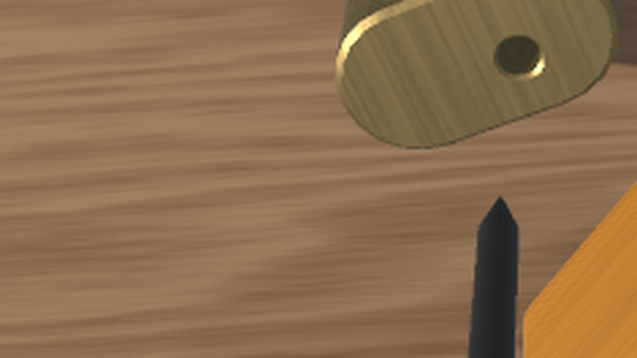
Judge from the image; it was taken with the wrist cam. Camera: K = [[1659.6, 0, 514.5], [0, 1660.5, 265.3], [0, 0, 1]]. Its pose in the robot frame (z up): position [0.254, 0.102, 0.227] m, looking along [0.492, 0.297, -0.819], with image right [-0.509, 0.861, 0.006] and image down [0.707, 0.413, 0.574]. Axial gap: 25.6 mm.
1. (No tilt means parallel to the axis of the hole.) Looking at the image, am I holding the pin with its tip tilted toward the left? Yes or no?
No

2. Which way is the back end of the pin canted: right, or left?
It's canted left.

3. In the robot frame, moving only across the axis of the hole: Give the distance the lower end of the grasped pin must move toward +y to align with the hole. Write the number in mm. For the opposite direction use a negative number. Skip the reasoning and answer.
-0.7

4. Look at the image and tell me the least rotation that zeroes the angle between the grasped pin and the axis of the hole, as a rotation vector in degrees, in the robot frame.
[-2, 0, 0]

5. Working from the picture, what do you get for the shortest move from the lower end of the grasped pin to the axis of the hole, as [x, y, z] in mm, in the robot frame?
[-6.0, -0.7, 0.0]

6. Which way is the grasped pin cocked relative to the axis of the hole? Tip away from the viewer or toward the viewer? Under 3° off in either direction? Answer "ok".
ok

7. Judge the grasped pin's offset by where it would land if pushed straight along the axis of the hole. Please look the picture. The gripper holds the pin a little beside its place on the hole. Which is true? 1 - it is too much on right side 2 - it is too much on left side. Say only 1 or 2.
2

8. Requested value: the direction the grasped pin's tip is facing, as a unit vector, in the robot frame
[0.01, 0.04, -1.00]

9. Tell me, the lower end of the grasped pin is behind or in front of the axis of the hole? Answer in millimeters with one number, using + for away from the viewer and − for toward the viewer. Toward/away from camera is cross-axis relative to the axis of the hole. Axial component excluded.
+5.5

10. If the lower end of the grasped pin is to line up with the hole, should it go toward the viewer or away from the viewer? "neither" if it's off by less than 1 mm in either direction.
Toward
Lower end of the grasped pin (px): (500, 199)
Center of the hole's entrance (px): (519, 57)
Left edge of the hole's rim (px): (497, 58)
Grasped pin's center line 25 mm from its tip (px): (493, 320)
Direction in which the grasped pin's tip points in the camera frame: [0.02, -0.55, 0.83]
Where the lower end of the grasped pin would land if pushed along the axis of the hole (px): (500, 94)
